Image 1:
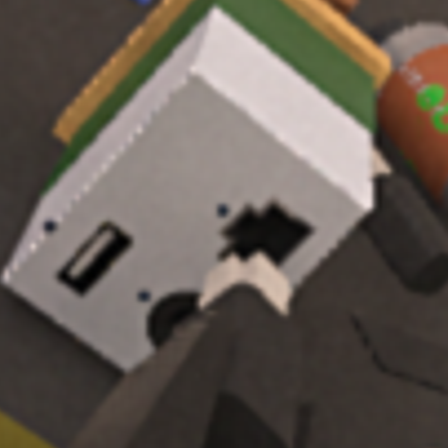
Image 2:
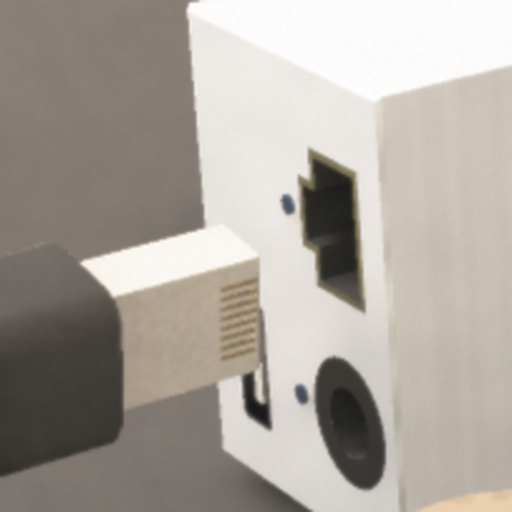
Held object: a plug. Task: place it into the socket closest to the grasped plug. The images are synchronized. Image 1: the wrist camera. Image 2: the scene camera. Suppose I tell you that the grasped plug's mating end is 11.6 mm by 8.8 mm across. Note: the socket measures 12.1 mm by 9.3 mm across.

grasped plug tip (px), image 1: (245, 289)
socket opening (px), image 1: (265, 243)
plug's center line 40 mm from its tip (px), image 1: (220, 436)
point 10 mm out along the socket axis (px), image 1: (261, 271)
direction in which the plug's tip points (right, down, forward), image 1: [-0.07, -0.32, 0.95]
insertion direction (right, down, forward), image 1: [-0.07, -0.32, 0.95]
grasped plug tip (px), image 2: (243, 296)
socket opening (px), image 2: (336, 230)
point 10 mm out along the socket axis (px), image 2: (238, 257)
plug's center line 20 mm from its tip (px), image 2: (34, 355)
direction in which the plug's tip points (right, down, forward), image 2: [0.79, -0.21, 0.58]
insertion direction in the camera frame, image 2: [0.79, -0.21, 0.58]
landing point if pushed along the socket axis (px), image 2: (339, 269)
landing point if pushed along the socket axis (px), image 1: (250, 260)
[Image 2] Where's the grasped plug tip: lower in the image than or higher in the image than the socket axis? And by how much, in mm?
lower, 3 mm
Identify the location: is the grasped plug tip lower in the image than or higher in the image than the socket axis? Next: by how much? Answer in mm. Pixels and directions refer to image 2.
lower, 3 mm
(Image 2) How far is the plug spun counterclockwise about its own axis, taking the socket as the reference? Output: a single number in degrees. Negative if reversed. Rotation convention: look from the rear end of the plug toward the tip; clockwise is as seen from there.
-9
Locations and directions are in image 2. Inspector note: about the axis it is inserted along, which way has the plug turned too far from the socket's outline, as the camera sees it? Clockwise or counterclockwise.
clockwise
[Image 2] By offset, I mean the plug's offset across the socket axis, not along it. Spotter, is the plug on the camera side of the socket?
No
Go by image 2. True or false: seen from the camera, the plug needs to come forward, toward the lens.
True
